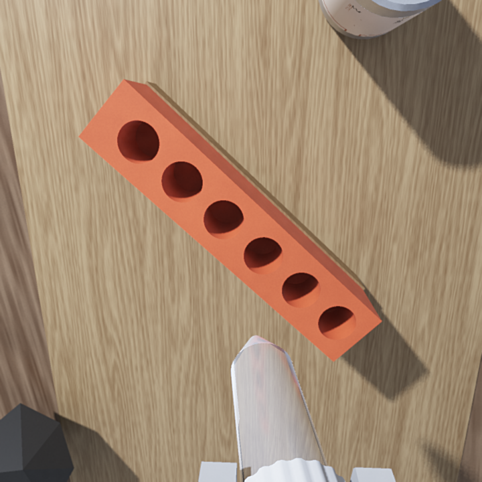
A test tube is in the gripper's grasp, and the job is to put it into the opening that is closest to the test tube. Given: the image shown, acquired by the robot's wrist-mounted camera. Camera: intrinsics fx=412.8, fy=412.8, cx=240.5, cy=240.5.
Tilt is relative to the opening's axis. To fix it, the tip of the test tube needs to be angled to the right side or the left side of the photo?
It needs to be angled to the right side.

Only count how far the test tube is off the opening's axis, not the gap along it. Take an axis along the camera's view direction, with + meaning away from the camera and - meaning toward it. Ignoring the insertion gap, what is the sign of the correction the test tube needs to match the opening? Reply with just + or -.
-

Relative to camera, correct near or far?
Near

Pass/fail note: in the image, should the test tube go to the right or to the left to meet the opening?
To the right

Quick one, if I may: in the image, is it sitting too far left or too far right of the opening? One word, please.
left
